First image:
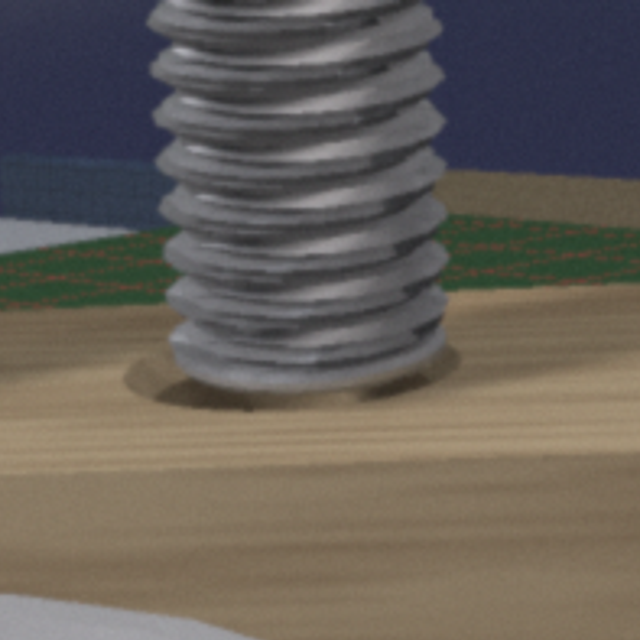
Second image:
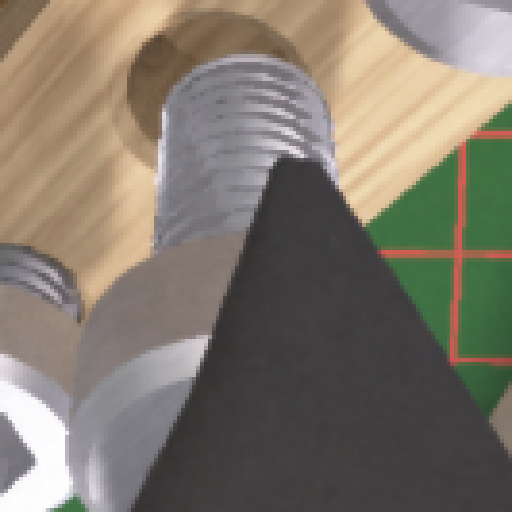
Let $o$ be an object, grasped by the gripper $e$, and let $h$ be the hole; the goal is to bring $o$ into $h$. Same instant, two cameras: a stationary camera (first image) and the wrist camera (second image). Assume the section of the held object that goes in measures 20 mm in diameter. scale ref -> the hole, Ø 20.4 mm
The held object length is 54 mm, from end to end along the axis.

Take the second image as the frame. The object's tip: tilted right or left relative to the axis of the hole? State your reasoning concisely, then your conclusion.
Tip at (247, 121)
20 mm back along its center line: (248, 228)
If it were straight, that would be at (238, 223)
The difference has a component of 10.7 px right
At about 9.77 px/mm, that's 10.7 / 9.77 = 1.1 mm
Its rear end leans asin(1.1 / 20) = 3° that way, so its tip points left
Final answer: left
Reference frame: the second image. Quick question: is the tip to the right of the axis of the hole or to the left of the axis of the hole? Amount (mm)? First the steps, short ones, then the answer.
Tip at (247, 121), hole at (211, 102)
Gap along the axis ≈ 1.8 mm
Pushed straight in, it lands at (248, 113)
Its miss has a component of 37.8 px right
Scale that way ≈ 8.57 px/mm
Offset = 37.8 / 8.57 = 4.4 mm
Final answer: 4.4 mm right
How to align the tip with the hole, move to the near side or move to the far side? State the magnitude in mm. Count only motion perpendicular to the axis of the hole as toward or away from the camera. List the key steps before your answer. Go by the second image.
The second image: tip at (247, 121), hole at (211, 102)
The first image: tip at (310, 355), hole at (291, 367)
Let g be the gap along the axis, d the offset away from the second image's camera, and s the offset to the right in the second image
s ≈ 4.4 mm
In the second image it looks 1.6 mm out along the axis: 0.51 g + 0.86 d - 0.03 s = 1.6
In the first image it looks 0.8 mm out along the axis: 0.97 g - 0.12 d - 0.21 s = 0.8
Solving: g = 1.9 mm, d = 0.9 mm
Final answer: 0.9 mm to the near side
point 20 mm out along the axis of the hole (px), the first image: (276, 86)
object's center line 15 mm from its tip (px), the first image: (299, 143)
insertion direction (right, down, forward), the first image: [0.07, 0.93, 0.37]
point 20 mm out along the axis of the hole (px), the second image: (197, 201)
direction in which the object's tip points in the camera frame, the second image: [0.02, -0.70, 0.71]
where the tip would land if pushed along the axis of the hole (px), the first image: (311, 380)
